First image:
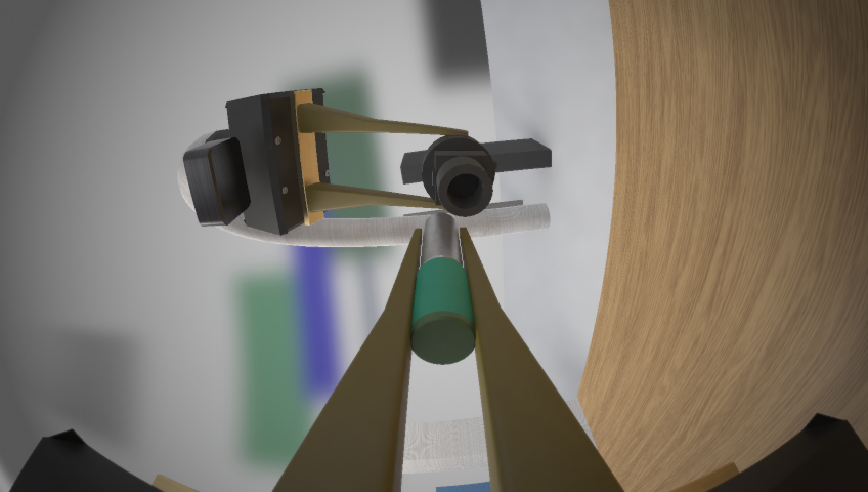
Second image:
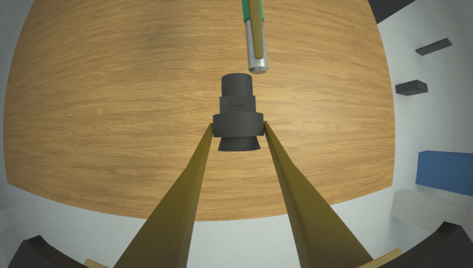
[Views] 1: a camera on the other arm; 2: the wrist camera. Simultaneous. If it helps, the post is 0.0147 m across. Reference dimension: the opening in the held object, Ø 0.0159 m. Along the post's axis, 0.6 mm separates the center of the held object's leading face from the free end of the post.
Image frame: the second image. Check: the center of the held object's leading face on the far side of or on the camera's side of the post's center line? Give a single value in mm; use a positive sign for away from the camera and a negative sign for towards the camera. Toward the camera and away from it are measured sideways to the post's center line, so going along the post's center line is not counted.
9.7
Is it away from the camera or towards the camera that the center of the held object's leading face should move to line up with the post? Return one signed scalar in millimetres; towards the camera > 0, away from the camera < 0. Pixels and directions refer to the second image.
9.7
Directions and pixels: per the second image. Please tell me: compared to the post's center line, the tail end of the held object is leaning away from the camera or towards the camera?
towards
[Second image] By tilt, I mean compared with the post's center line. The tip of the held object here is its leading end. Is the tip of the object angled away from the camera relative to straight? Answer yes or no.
yes
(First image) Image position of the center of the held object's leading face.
(465, 191)
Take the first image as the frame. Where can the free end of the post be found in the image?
(440, 226)
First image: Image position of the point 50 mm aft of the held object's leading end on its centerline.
(455, 165)
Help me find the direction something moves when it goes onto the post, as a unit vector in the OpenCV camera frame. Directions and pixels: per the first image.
[0.00, 0.42, -0.91]
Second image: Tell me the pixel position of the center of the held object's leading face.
(236, 77)
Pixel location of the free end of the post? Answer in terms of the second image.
(258, 72)
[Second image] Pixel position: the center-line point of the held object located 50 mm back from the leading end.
(239, 143)
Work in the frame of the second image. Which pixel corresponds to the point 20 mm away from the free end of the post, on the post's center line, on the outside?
(260, 99)
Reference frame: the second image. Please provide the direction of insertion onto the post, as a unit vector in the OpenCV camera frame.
[-0.05, -1.00, -0.02]
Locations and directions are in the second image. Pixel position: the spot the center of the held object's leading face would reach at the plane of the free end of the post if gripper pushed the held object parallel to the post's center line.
(236, 77)
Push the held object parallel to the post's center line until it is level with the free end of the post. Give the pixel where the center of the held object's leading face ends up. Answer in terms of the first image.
(466, 191)
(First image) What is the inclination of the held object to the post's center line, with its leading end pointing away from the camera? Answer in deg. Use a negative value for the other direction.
1
